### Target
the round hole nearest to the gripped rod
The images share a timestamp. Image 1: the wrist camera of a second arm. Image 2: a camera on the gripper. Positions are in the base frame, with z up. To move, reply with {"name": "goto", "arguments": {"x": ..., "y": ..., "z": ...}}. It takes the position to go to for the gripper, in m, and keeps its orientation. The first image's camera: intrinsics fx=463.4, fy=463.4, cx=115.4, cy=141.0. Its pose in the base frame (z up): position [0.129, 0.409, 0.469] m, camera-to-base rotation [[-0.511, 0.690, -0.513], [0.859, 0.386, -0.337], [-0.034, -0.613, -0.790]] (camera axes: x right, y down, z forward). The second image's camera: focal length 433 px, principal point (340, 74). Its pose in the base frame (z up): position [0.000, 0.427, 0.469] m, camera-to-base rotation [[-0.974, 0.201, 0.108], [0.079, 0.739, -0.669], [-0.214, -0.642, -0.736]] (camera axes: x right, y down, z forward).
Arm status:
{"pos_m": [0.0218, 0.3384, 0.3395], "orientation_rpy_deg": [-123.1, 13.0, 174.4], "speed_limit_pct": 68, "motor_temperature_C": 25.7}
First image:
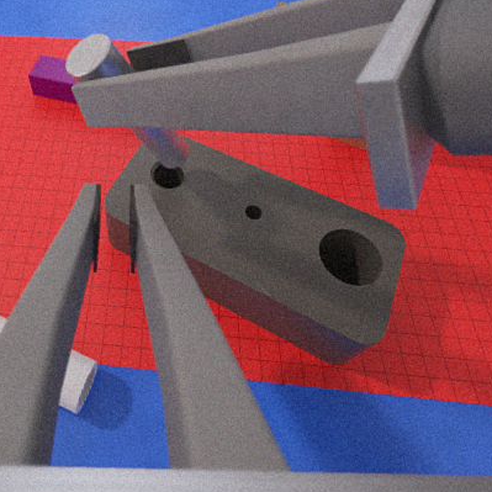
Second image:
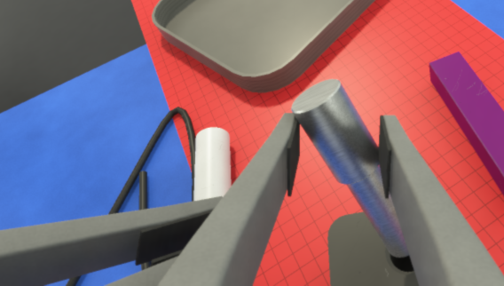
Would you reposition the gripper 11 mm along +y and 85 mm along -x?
{"name": "goto", "arguments": {"x": -0.0632, "y": 0.3494, "z": 0.3395}}
